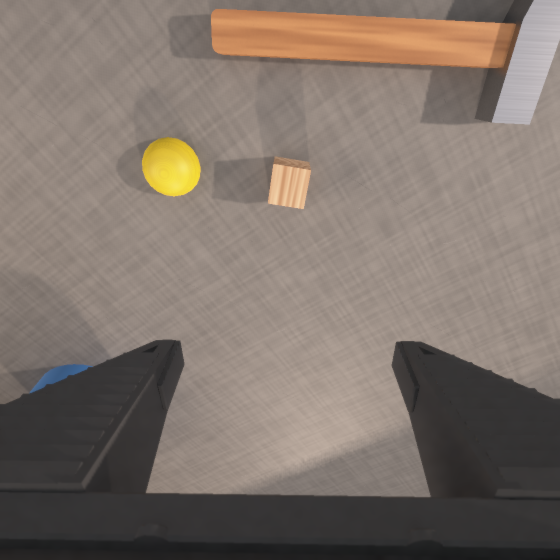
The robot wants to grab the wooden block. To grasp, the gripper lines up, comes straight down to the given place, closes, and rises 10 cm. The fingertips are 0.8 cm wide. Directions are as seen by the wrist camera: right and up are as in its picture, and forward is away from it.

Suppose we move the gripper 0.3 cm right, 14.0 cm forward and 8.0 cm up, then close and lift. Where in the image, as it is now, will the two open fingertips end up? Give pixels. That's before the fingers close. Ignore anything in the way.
[245, 184] and [329, 184]

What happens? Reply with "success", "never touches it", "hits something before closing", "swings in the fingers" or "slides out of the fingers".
success

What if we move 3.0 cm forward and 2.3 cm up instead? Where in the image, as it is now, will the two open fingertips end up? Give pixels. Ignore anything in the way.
[206, 266] and [365, 267]

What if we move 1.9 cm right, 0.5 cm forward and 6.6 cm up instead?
[255, 106] and [456, 104]

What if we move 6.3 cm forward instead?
[222, 323] and [347, 323]

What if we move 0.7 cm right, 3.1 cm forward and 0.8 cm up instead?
[226, 309] and [383, 310]

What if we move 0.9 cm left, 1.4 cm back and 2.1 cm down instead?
[125, 462] and [374, 465]

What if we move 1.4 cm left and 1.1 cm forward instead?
[145, 344] and [333, 345]

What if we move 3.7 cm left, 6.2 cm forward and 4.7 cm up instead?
[135, 215] and [261, 214]

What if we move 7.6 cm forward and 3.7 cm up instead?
[226, 240] and [341, 240]
